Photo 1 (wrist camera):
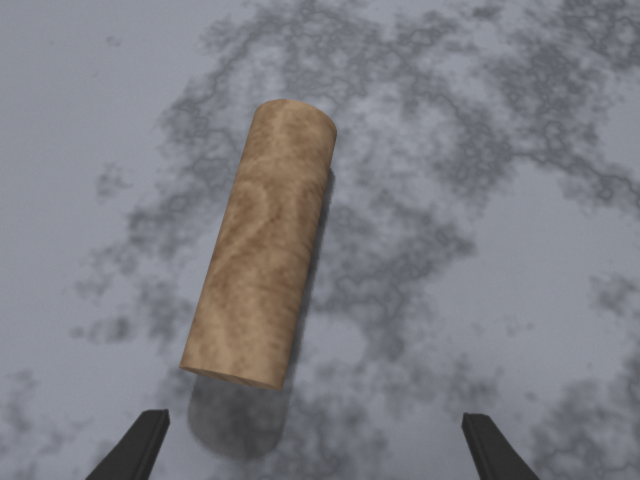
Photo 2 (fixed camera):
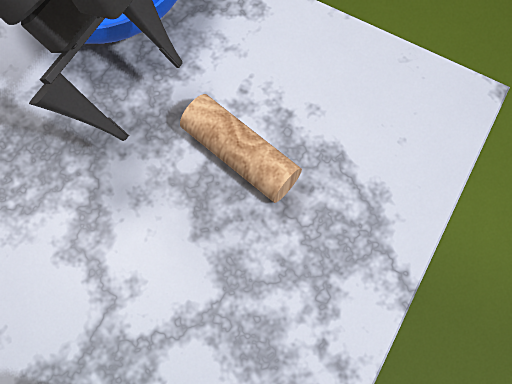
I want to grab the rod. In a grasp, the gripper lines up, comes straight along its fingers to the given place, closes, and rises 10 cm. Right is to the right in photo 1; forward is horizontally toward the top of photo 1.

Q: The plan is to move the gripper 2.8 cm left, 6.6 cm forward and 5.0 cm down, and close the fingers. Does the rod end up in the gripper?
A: Yes.

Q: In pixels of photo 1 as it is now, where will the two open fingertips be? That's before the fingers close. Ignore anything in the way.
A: (154, 247) and (341, 249)

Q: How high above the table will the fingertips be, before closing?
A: 2.7 cm

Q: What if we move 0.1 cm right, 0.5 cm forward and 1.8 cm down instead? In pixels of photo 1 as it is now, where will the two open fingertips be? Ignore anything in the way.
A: (191, 398) and (445, 401)

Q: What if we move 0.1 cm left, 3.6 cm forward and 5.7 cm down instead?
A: (217, 323) and (408, 326)

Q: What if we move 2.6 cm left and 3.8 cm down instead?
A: (123, 419) and (352, 422)
